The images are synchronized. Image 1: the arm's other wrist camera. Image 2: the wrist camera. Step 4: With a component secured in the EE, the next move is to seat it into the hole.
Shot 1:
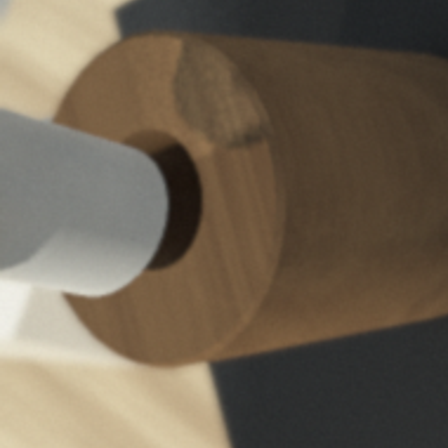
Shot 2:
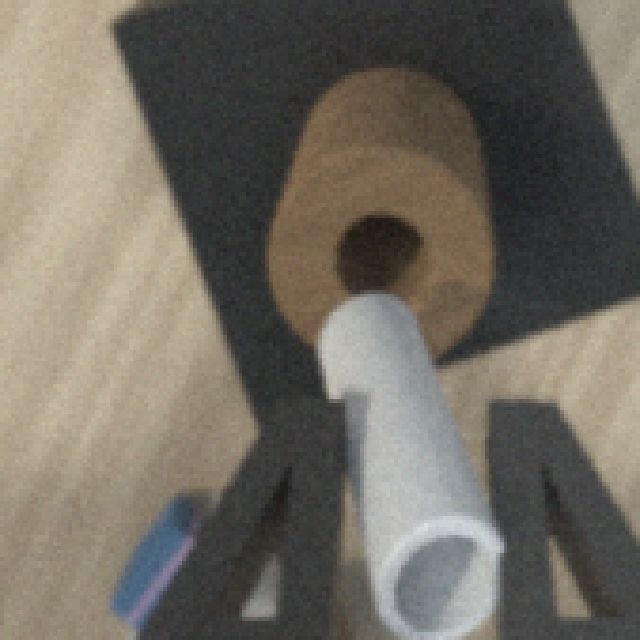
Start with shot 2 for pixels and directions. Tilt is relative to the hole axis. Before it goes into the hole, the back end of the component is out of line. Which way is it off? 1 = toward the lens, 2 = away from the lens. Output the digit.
2
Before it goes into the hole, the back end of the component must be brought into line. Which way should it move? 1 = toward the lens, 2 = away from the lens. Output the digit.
1
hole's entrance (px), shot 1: (150, 199)
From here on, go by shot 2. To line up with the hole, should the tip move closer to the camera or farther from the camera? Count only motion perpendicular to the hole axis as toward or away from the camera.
closer
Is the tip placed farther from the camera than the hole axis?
yes
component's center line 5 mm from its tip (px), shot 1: (33, 202)
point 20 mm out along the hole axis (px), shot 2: (370, 391)
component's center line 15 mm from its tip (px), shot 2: (408, 468)
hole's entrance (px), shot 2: (381, 260)
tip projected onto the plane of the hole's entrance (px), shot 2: (372, 301)
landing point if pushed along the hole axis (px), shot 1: (196, 214)
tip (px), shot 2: (369, 340)
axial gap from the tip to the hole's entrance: 0.0066 m
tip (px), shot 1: (105, 220)
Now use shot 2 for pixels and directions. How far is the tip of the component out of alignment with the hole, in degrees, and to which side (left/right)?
14 degrees, left
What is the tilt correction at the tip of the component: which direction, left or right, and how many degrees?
Right, 14°
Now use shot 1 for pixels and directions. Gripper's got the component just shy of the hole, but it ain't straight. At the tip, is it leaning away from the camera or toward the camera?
Away
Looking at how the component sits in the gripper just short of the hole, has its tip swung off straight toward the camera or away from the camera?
Its tip has swung 5° away from the camera.
